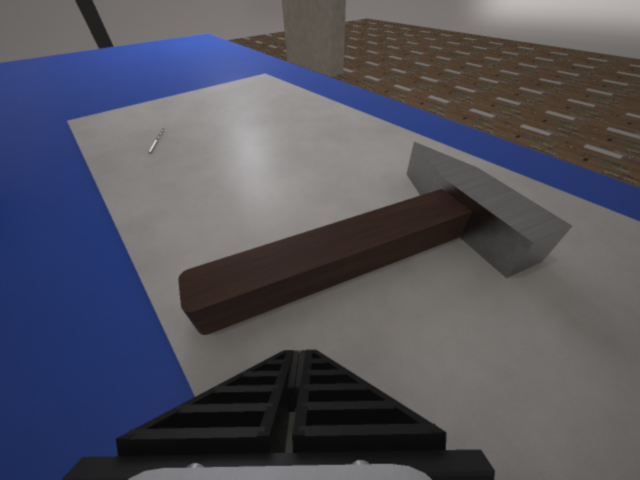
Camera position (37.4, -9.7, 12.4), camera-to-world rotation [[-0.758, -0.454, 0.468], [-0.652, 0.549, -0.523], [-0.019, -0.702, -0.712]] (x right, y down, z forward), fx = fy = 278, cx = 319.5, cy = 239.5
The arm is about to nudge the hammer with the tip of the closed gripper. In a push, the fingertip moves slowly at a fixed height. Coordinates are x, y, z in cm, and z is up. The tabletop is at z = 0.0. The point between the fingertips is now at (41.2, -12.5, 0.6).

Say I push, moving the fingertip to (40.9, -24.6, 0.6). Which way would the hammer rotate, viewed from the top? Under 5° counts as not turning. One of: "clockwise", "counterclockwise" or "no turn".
clockwise

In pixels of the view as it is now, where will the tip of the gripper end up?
(432, 216)

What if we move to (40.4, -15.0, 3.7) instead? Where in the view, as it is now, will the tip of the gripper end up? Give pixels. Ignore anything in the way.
(356, 288)
